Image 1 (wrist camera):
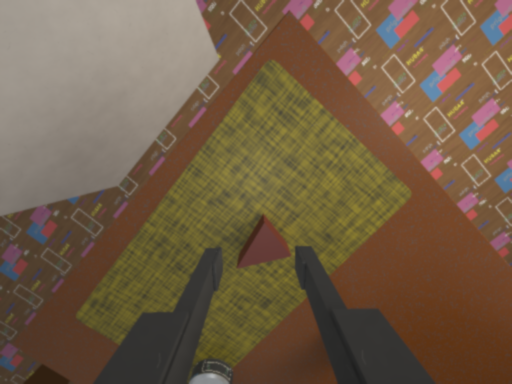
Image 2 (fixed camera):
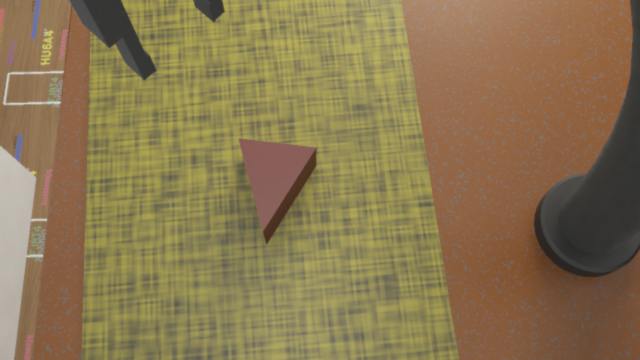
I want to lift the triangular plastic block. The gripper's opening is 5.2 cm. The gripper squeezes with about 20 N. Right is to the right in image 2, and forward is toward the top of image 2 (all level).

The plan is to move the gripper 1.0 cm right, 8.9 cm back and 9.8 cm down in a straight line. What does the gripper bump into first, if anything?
Nothing
